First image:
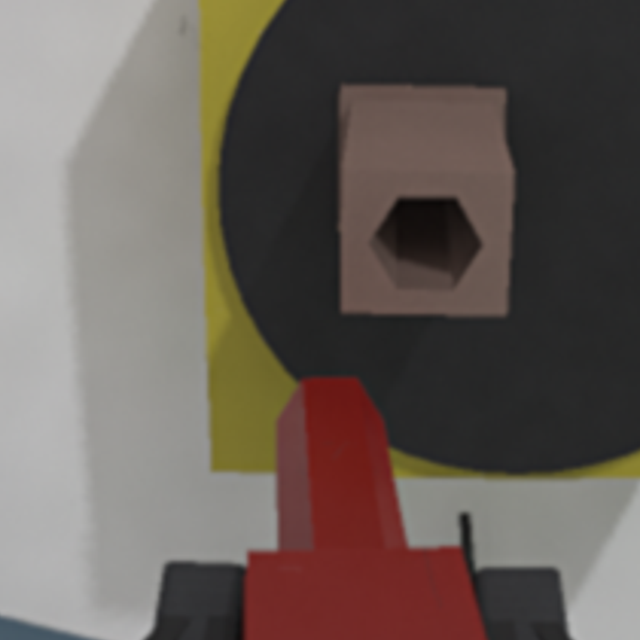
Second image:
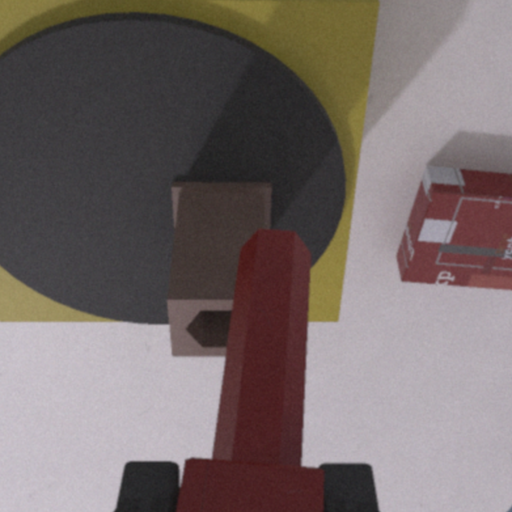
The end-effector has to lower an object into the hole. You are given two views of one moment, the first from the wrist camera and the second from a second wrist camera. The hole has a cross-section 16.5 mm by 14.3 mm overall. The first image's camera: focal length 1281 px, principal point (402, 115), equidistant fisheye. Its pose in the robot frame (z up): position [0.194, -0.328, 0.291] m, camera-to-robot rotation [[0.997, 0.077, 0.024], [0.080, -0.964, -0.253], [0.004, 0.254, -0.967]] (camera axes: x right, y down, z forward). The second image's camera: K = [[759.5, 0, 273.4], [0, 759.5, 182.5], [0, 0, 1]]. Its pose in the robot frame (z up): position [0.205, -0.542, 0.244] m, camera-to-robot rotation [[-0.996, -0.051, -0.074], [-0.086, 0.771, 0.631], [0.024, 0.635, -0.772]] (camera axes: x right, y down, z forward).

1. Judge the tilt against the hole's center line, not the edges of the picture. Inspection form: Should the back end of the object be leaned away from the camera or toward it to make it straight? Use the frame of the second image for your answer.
The back end should be leaned 3.5° toward the camera.
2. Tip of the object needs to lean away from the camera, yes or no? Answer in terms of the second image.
Yes
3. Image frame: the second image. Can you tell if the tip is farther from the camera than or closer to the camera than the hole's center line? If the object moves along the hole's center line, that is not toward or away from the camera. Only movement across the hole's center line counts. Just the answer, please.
closer
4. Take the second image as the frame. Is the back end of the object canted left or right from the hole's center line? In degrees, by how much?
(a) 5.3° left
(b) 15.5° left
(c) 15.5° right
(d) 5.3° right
a
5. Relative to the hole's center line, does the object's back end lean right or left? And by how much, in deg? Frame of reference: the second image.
5.3° left
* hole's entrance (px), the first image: (426, 243)
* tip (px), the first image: (329, 421)
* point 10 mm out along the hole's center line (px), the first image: (427, 269)
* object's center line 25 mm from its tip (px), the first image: (337, 499)
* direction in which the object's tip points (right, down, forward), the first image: [-0.10, -0.20, 0.98]
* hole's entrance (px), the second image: (217, 329)
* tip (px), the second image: (275, 251)
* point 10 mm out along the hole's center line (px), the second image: (216, 361)
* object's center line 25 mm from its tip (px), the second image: (267, 342)
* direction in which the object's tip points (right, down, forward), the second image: [0.07, -0.68, 0.73]
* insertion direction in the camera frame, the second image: [-0.02, -0.63, 0.77]
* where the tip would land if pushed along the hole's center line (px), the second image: (275, 248)
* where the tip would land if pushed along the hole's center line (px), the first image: (329, 418)
